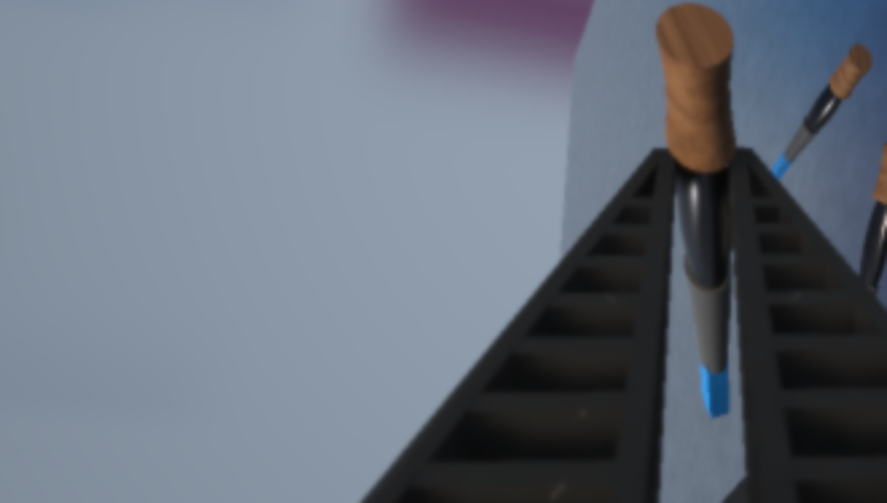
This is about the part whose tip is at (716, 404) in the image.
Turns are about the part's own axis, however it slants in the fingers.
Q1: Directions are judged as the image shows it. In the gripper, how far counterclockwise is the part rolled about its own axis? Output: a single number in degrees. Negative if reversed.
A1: 17

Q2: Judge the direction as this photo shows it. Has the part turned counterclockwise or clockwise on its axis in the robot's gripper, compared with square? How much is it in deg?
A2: 17° counterclockwise

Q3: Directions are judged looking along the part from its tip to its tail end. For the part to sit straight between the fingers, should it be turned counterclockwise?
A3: yes

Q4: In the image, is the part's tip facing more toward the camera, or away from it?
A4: away
